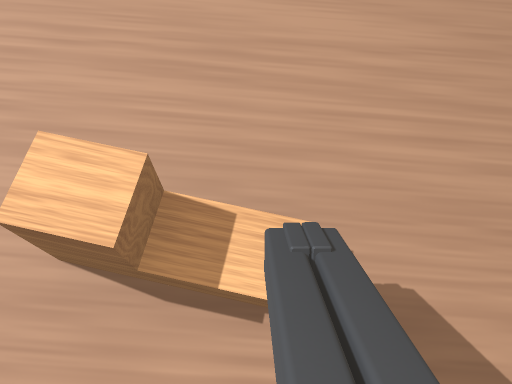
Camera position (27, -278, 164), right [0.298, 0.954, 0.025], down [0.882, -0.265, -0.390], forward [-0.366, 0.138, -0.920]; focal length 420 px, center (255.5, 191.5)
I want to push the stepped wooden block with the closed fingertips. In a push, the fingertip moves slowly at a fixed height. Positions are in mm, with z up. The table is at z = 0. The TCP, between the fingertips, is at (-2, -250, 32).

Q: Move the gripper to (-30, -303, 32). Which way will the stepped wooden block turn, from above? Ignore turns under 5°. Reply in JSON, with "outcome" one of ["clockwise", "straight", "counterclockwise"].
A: {"outcome": "straight"}

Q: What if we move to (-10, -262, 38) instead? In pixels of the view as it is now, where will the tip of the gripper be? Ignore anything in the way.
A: (259, 232)

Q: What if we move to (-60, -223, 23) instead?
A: (312, 101)
